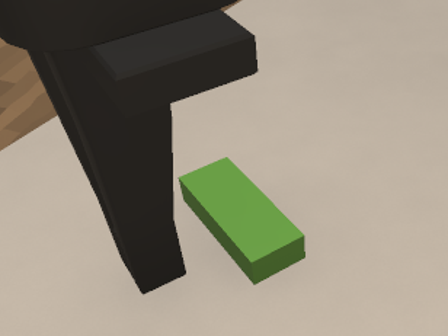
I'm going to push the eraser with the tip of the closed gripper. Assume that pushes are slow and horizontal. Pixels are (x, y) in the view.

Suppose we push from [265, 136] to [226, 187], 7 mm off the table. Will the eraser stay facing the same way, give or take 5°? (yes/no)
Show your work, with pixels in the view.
In the view, it goes mostly down.
The center of mass is at [239, 216].
The push's line passes left of the center of mass.
Pushing down, left of the center of mass, turns it counterclockwise.
Answer: no
